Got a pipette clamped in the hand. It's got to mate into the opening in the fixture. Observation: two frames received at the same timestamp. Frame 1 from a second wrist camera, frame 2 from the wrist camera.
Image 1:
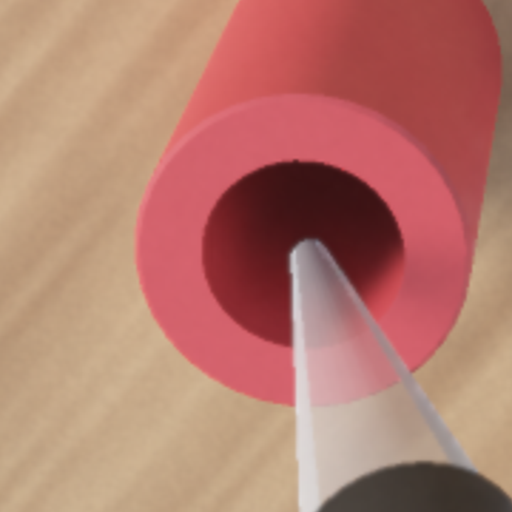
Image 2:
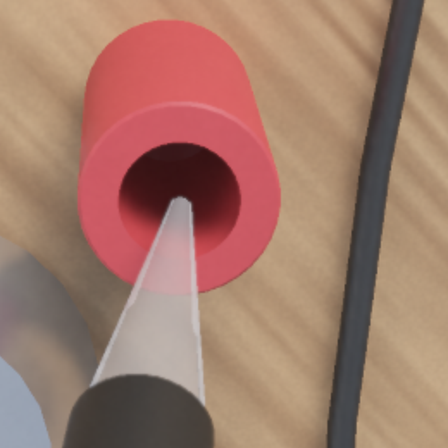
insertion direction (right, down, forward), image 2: [-0.07, -0.34, 0.94]
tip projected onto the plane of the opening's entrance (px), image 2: (180, 205)
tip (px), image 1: (309, 255)
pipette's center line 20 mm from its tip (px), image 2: (163, 305)
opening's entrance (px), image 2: (179, 201)
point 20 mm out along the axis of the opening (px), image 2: (186, 260)
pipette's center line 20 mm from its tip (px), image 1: (353, 391)
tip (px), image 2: (180, 206)

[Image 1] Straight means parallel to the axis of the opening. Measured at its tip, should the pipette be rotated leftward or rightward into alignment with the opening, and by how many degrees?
Rightward, 15°

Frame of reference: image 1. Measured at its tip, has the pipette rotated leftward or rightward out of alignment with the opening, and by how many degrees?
Leftward, 15°
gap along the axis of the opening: 0.5 mm
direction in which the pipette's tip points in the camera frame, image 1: [-0.30, -0.41, 0.86]
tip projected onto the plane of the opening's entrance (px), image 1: (310, 253)
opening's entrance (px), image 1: (303, 255)
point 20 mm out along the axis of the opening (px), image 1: (267, 367)

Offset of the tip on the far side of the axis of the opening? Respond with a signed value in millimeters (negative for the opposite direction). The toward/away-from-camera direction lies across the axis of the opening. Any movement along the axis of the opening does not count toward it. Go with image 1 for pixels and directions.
-0.3

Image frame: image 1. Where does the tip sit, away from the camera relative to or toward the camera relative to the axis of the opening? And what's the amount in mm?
0.3 mm toward

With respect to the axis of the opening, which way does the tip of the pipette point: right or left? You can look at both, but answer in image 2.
right

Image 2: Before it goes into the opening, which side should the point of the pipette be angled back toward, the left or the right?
It should be angled back toward the left.
